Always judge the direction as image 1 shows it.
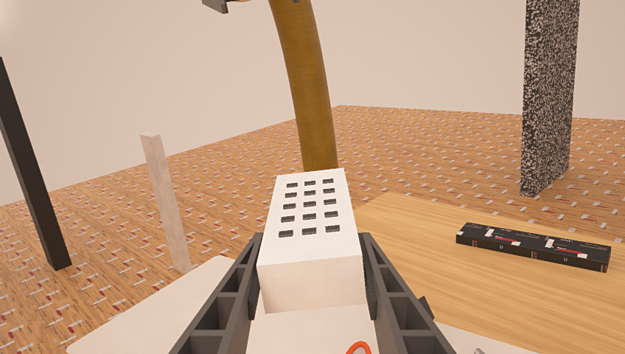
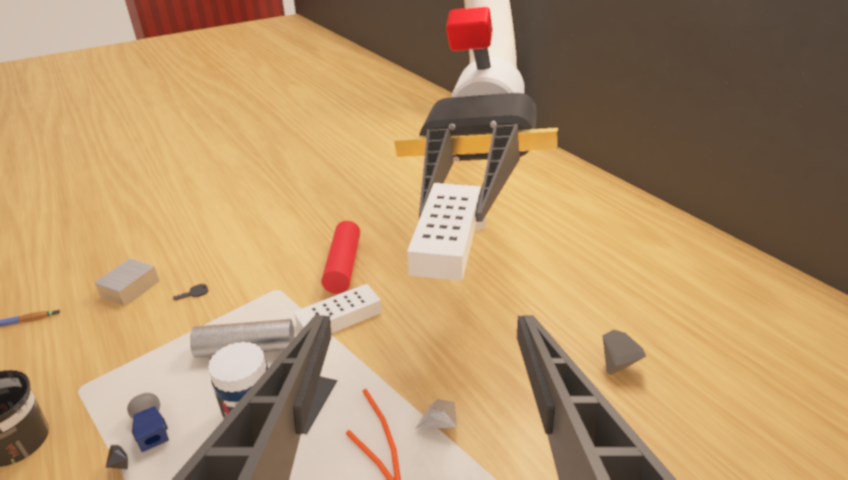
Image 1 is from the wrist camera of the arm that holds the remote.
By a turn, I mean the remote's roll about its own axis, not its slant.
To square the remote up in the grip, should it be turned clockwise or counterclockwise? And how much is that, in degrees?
Clockwise, 7°

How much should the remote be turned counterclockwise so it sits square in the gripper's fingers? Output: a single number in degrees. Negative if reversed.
-7
